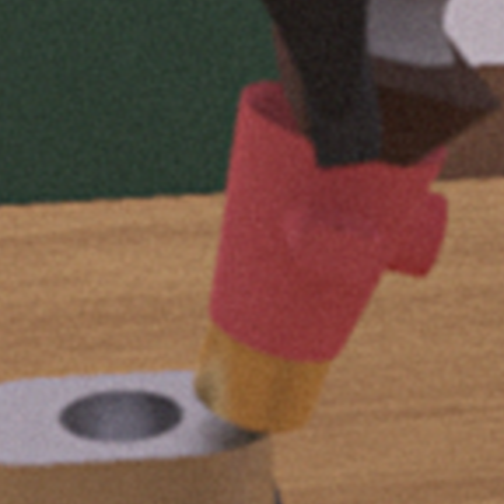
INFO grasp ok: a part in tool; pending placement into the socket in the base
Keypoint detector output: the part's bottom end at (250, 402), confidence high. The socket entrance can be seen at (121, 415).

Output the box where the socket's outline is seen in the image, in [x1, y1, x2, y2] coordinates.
[58, 389, 184, 442]
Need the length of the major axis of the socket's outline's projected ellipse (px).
126 px
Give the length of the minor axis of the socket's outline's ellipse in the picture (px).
53 px
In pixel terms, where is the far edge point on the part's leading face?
(248, 375)
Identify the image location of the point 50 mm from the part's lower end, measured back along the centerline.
(357, 86)
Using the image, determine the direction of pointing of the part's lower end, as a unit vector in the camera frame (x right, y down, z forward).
[-0.25, 0.83, 0.49]
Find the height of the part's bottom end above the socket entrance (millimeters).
2.8 mm
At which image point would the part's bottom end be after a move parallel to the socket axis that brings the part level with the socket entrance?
(250, 418)
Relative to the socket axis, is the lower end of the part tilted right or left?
left
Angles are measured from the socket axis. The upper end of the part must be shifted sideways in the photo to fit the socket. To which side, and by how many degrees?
Left, 16.7°
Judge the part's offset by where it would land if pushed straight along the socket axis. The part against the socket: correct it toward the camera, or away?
away
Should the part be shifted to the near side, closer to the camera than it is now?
No
